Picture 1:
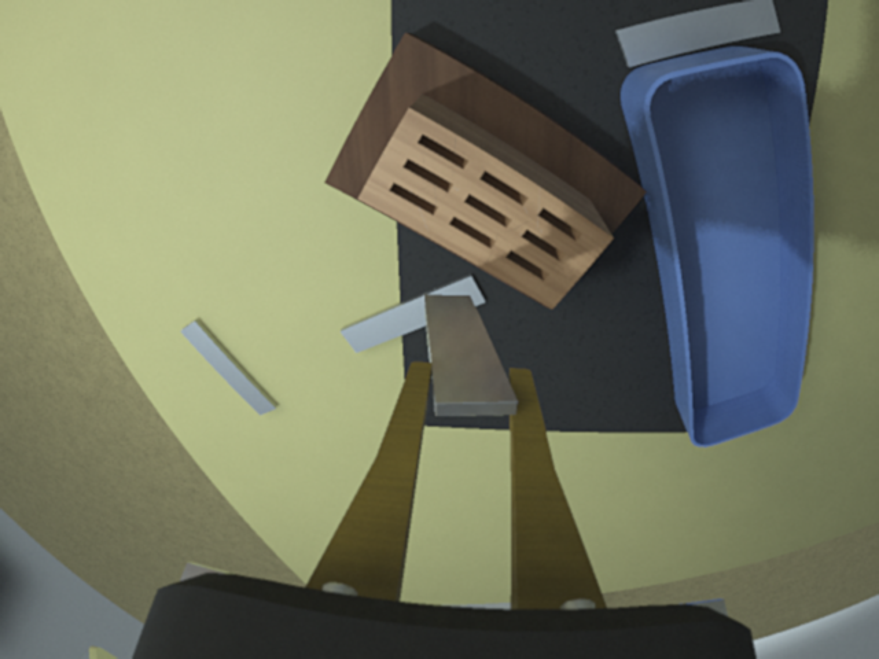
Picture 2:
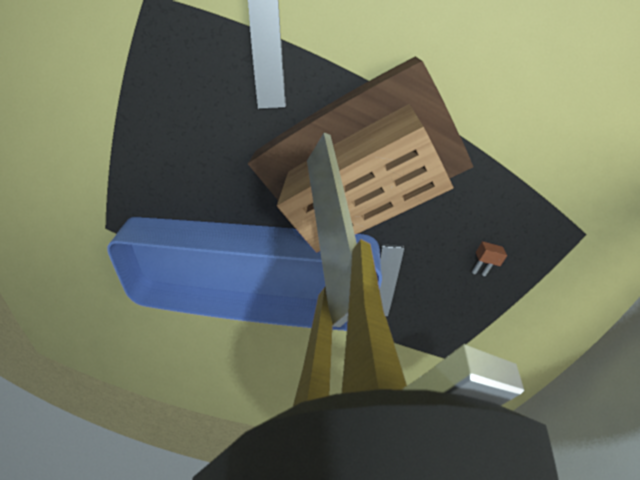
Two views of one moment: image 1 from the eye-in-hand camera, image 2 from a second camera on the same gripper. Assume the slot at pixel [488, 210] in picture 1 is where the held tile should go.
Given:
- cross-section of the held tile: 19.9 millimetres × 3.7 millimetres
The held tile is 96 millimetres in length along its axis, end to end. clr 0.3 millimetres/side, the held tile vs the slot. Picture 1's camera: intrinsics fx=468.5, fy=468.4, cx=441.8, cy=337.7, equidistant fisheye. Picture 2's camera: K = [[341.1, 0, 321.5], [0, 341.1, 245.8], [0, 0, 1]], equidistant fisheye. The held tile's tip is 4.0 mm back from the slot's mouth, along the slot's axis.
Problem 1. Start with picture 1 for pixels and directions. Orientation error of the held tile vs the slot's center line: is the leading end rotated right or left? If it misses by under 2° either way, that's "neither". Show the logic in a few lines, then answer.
Leading end at [446, 298]
50 mm back along its center line: [458, 340]
If it were straight, that would be at [438, 375]
The difference has a component of 18.6 px right
At about 2.97 px/mm, that's 18.6 / 2.97 = 6.3 mm
Its tail end leans asin(6.3 / 50) = 7° that way, so its leading end points left
Answer: left
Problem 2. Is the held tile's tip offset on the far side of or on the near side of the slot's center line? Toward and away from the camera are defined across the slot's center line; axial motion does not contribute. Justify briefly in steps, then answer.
Picture 1: leading end at [446, 298], slot at [488, 210]
Picture 2: leading end at [318, 147], slot at [368, 197]
Let g be the gap along the axis, d the offset away from picture 1's camera, and s the offset to the right in picture 1
s ≈ -15.1 mm
In picture 1 it looks 36.7 mm out along the axis: 0.36 g + 0.93 d + 0.11 s = 36.7
In picture 2 it looks -28.3 mm out along the axis: 0.51 g - 0.5 d + 0.7 s = -28.3
Solving: g = 4.1 mm, d = 39.7 mm
Answer: far side
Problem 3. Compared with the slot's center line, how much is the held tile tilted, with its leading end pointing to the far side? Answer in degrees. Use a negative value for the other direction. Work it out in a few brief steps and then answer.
If it were straight, the held tile would be seen about 32° from end-on
It's seen about 17° from end-on
Its tail end leans 32 - 17 = 15° to the near side, so its leading end points to the far side
Answer: 15
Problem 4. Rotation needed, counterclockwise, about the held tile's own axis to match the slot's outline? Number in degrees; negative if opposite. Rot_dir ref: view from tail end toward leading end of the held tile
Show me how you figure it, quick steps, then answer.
Across its leading end, its midline runs from [423, 298] to [469, 298]
Matched to the slot, that would run from [427, 287] to [466, 309]
So it's rolled about 29° counterclockwise
Answer: -29
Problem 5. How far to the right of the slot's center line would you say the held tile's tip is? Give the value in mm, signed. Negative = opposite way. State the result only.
-15.1
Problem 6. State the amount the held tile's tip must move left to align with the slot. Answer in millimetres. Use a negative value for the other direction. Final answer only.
-15.1
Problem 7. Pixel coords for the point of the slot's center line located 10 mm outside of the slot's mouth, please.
[488, 220]
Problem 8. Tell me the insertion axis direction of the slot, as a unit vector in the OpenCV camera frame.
[0.07, -0.59, 0.80]
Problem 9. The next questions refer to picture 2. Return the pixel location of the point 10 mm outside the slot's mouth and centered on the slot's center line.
[368, 206]
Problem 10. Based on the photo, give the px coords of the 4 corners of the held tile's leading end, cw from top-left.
[323, 132], [330, 134], [313, 162], [306, 160]
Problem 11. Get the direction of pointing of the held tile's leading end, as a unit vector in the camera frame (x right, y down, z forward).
[-0.12, -0.79, 0.60]
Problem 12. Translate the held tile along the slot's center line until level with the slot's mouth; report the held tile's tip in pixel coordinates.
[318, 145]
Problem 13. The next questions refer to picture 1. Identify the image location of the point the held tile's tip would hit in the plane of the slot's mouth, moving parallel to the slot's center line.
[447, 294]
